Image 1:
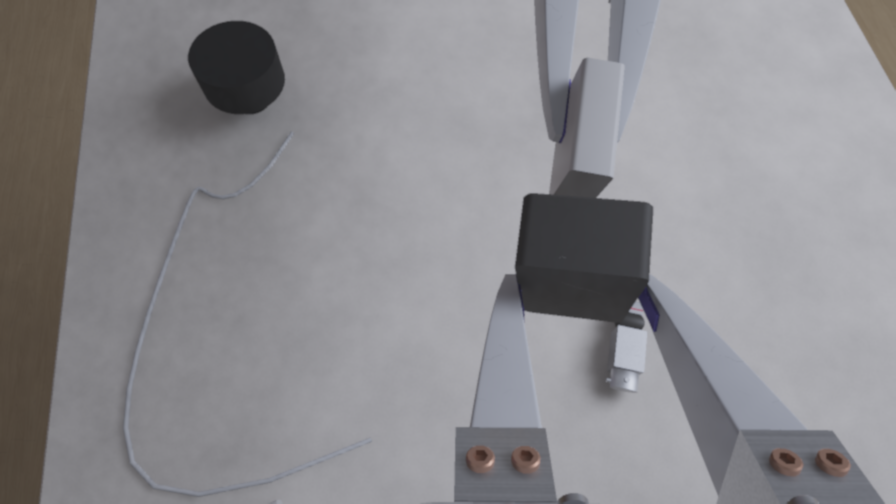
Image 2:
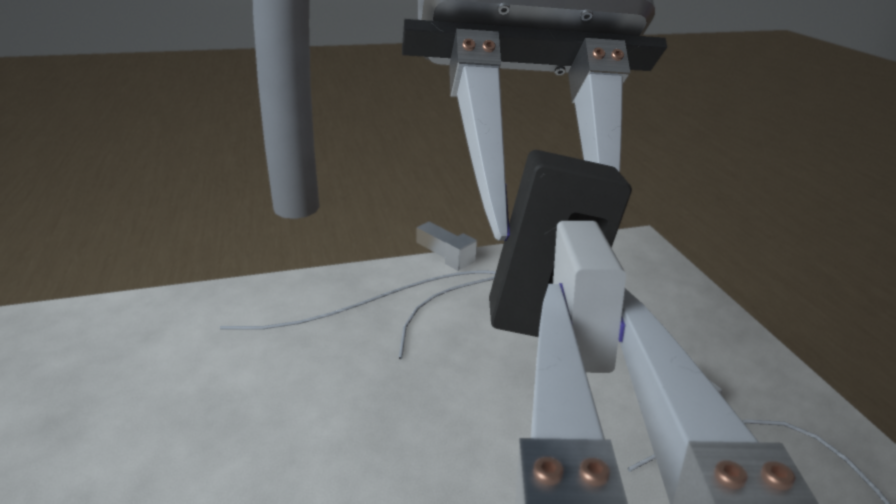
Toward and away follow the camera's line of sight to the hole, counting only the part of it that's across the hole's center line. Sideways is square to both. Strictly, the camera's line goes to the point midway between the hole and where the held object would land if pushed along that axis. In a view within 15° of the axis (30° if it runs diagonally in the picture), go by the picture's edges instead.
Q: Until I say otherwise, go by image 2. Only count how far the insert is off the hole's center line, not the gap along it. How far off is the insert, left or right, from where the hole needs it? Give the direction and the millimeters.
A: 2 mm left

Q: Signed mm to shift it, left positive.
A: -2 mm

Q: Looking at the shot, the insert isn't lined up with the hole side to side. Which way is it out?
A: Left

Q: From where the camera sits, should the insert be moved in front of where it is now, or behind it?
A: behind

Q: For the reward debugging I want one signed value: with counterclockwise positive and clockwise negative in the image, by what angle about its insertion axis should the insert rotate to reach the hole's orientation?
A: -13°

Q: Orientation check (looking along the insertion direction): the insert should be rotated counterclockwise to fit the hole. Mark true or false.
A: False
